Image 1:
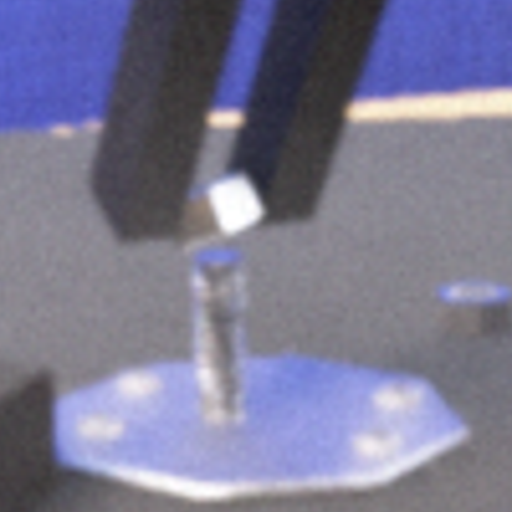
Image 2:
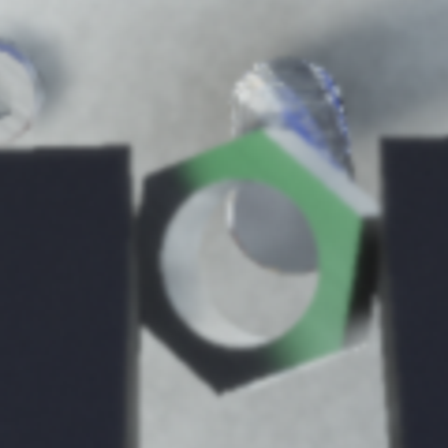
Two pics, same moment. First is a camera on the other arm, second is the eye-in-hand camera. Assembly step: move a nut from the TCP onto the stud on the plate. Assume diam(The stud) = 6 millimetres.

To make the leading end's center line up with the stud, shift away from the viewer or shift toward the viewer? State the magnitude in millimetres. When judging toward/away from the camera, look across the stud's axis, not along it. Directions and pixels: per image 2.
Toward, 1 mm
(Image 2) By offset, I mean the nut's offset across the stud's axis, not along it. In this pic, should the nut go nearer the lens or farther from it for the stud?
Nearer
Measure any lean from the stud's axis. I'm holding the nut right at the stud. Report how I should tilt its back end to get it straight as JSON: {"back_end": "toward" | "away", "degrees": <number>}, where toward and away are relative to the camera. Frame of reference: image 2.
{"back_end": "away", "degrees": 15}
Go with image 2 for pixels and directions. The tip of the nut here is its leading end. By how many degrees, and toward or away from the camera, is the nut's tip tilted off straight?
15 degrees, away from the camera.
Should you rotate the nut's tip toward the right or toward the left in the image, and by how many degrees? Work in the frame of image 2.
Toward the left, 16°
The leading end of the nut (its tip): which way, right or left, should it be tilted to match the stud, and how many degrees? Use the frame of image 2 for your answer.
Left, 16°
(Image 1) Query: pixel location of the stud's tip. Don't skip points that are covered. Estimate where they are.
[218, 255]
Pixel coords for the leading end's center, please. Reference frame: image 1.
[216, 232]
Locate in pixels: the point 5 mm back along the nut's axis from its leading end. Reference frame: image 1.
[199, 191]
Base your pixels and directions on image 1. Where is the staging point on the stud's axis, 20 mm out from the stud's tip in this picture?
[216, 82]
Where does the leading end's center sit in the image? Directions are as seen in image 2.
[273, 258]
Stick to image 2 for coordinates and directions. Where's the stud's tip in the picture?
[292, 212]
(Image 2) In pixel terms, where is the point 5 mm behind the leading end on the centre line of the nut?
[241, 262]
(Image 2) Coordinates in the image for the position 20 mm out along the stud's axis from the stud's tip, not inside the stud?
[302, 350]
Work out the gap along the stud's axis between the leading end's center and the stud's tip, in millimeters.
3 mm
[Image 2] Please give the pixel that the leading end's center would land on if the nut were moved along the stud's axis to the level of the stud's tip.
[272, 239]
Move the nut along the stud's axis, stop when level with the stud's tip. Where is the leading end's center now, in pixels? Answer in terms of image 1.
[216, 258]
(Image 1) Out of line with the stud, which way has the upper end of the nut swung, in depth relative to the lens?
Away from the lens
